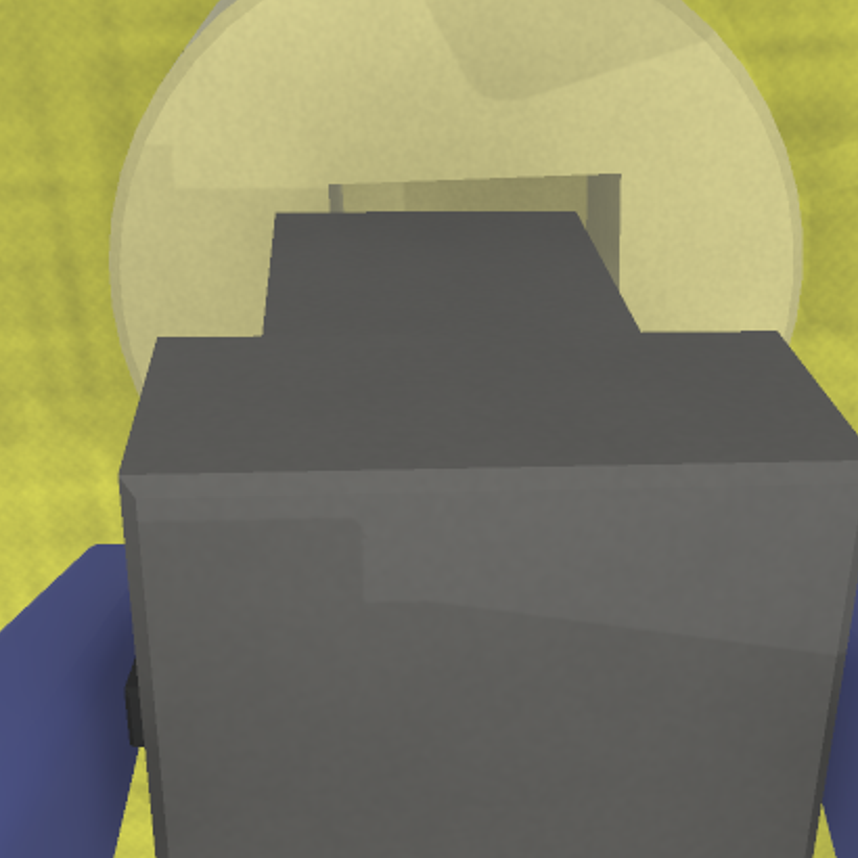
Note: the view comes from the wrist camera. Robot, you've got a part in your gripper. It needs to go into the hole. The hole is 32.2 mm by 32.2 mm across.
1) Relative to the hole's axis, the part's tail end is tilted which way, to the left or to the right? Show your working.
Tip at [425, 348]
50 mm back along its center line: [463, 578]
If it were straight, that would be at [438, 579]
The difference has a component of 25.2 px to the right
At about 12.66 px/mm, that's 25.2 / 12.66 = 2.0 mm
Its tail end leans asin(2.0 / 50) = 2° that way, so its tip points to the left
So: right
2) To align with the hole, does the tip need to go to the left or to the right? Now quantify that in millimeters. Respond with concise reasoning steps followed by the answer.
Tip at [425, 348], hole at [478, 317]
Gap along the axis ≈ 8.8 mm
Pushed straight in, it lands at [423, 320]
Its miss has a component of 55.0 px to the left
Scale that way ≈ 8.73 px/mm
Offset = 55.0 / 8.73 = 6.3 mm
So: right, 6.3 mm
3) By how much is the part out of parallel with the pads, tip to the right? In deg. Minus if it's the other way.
-4
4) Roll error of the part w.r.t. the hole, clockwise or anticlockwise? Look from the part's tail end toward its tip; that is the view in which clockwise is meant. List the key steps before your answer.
Across its tip, its midline runs from [292, 350] to [556, 347]
Matched to the hole, that would run from [292, 356] to [556, 341]
So it's rolled about 3° clockwise
So: clockwise
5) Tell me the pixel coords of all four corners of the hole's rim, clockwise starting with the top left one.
[328, 184], [621, 173], [616, 438], [347, 451]
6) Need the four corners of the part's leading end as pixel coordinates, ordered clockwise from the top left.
[287, 220], [562, 219], [550, 464], [296, 469]
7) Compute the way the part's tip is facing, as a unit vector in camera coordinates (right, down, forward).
[-0.10, -0.45, 0.89]
